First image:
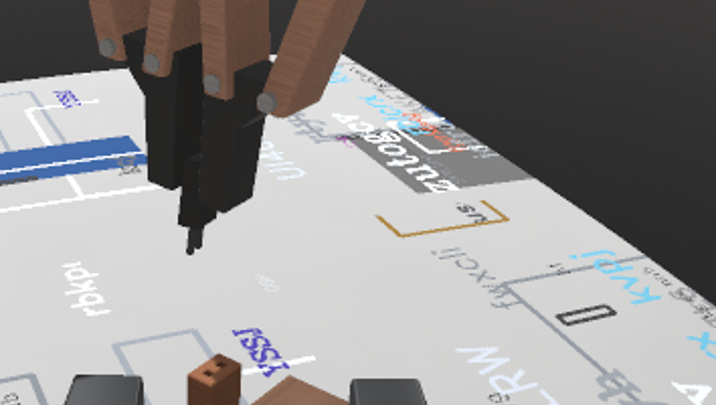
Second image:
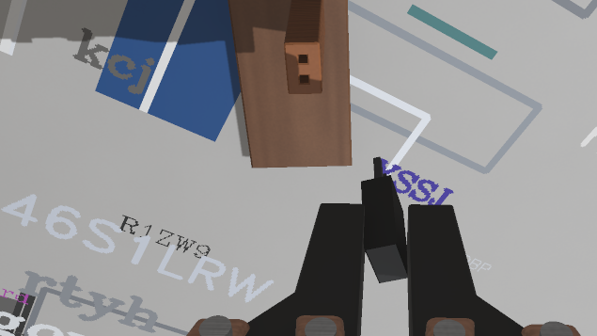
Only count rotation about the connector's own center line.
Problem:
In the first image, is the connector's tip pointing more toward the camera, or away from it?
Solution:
Away
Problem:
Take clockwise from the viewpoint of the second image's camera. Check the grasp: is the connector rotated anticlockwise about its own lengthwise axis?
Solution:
Yes
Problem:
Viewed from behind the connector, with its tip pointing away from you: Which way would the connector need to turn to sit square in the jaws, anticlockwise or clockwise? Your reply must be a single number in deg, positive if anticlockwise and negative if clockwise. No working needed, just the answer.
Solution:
-14
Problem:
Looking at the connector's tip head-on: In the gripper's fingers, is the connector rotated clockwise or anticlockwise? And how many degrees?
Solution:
14° clockwise
